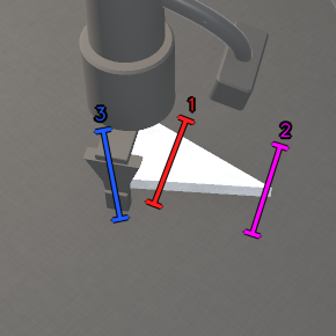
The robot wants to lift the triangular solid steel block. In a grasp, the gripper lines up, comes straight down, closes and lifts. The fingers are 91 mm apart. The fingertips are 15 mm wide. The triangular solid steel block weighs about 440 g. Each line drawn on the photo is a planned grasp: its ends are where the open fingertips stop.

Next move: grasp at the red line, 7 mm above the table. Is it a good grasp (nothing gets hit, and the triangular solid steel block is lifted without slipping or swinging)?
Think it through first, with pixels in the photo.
Open fingertips: (153, 204) and (186, 119)
Way in: clear.
The fingers overlap it by 5 mm from their tips.
Width at the pads: 54 mm
Once gripped, the pads press on it about 15° from head-on.
Weight: about 440 g
Center of mass: (171, 162), 1 mm horizontally from the middle of where it's gripped
The pads can hold that.
Answer: Yes.
